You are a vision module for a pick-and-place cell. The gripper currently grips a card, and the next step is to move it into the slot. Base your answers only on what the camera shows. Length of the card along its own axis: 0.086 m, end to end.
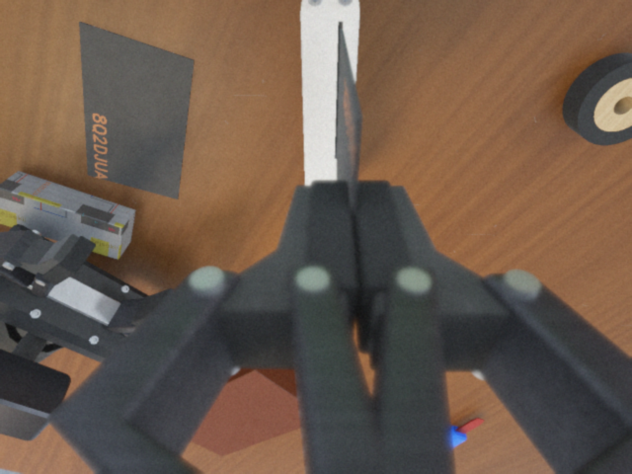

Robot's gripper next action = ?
It's lined up and straight, so guide it straight in.
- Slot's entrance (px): [338, 97]
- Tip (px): [339, 107]
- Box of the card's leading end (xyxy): [336, 33, 342, 167]
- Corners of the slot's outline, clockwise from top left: [338, 22], [343, 22], [338, 158], [334, 158]
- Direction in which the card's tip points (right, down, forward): [0.02, -0.61, 0.79]
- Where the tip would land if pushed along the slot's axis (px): [338, 97]
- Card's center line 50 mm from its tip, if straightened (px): [344, 167]
